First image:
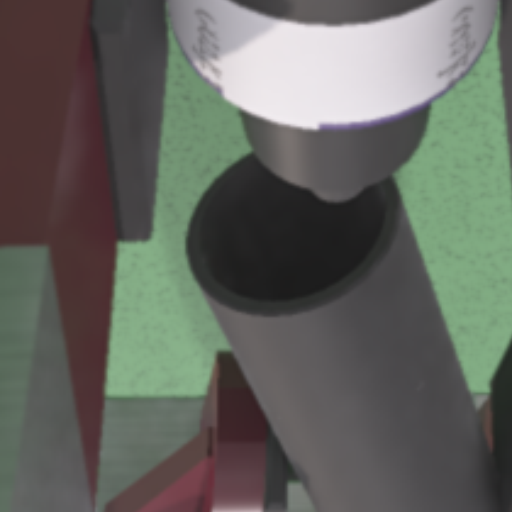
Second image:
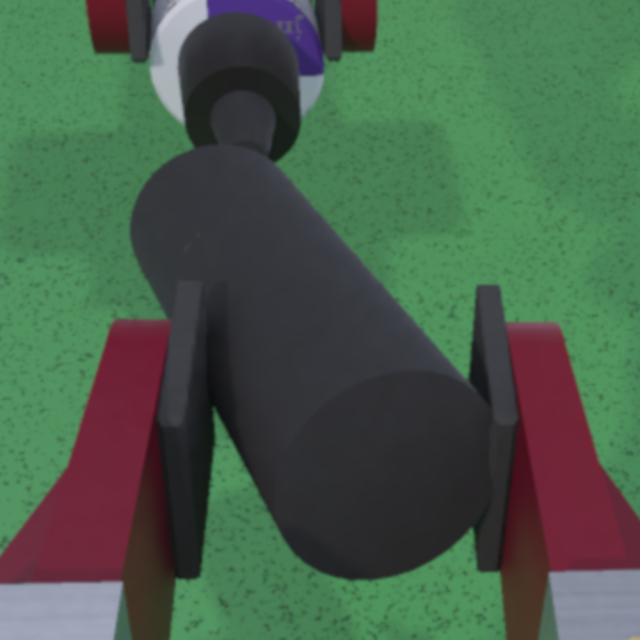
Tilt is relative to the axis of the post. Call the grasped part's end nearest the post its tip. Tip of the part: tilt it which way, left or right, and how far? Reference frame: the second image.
13° to the right

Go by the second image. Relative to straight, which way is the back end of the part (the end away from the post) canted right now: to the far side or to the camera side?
Camera side

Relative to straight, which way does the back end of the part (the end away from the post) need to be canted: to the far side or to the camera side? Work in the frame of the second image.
Far side

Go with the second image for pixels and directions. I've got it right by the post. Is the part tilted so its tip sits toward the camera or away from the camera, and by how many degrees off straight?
Tip away from the camera, 8°

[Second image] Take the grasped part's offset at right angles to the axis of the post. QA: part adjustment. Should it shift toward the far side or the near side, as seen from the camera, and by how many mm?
Near side, 2.1 mm

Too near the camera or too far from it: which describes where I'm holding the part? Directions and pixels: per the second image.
Too far from it.

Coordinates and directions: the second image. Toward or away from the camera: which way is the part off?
Away from the camera

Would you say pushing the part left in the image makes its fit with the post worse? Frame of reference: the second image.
Yes

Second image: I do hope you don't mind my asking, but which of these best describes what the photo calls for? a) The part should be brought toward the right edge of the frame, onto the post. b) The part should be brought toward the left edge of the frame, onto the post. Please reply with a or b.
a

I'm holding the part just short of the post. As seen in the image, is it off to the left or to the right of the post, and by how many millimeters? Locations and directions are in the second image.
To the left, 3.6 mm
